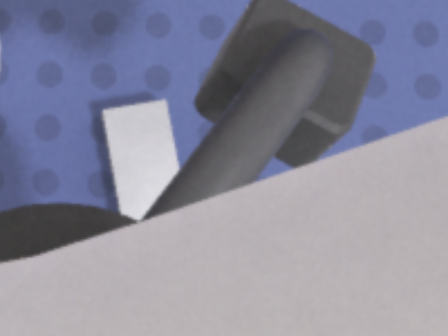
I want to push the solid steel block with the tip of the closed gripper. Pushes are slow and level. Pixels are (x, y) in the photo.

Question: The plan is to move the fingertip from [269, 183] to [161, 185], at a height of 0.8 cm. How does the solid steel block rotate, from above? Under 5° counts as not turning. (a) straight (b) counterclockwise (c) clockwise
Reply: c
